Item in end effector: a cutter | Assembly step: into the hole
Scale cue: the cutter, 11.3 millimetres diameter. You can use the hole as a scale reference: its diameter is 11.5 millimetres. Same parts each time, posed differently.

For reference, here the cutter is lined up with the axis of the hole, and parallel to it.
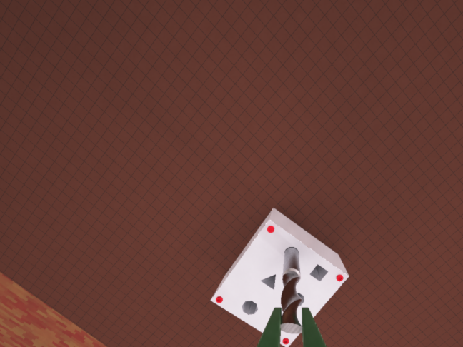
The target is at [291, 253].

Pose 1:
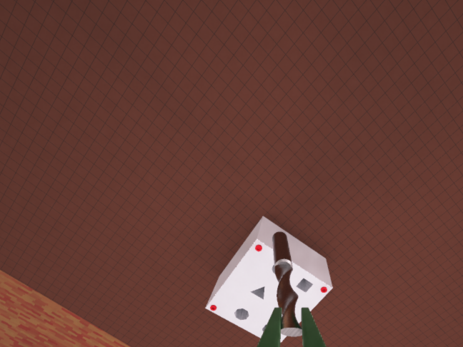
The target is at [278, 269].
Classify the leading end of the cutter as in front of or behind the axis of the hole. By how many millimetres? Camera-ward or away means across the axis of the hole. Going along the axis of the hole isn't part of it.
32 mm in front
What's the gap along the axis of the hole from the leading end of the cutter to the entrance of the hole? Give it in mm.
8 mm

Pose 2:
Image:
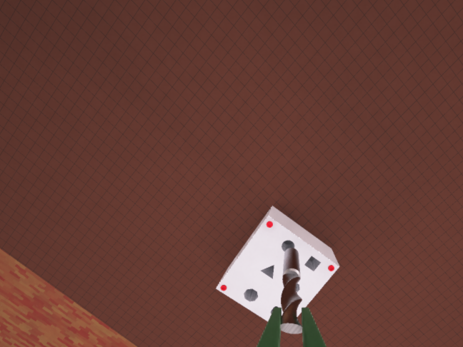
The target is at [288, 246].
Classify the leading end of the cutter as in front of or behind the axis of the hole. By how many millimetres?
2 mm in front
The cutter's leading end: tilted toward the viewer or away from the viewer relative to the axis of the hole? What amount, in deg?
0°
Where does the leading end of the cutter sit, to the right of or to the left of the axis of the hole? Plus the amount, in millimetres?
3 mm right
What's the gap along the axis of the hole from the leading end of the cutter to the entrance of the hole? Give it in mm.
Hard to tell from this far: probably 12 to 38 mm. A closer look would help.

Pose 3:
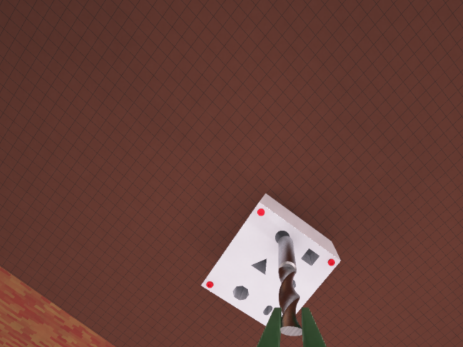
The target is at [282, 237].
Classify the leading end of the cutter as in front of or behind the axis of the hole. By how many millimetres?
3 mm behind
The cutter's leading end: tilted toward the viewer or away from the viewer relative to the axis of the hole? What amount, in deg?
6° toward
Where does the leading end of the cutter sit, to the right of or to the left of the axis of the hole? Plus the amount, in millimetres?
3 mm right
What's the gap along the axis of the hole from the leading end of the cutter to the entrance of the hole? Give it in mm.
Hard to tell from this far: probably 0 to 11 mm. A closer look would help.
